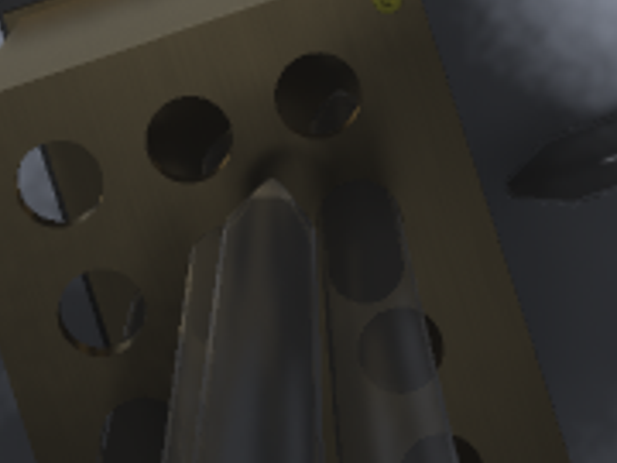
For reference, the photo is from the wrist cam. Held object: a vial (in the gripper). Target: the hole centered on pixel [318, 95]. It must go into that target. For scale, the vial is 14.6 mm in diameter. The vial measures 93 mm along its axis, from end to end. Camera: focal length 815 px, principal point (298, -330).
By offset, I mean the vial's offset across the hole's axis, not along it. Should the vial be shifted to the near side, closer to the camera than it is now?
Yes
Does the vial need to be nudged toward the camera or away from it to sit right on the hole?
Toward it
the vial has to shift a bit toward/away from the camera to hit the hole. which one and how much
toward, 13 mm
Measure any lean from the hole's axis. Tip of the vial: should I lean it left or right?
Left.
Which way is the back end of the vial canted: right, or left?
It's canted left.
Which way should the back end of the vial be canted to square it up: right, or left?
It should be canted right.
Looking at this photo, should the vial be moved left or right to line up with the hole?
It should be moved right.
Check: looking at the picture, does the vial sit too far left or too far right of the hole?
Too far left
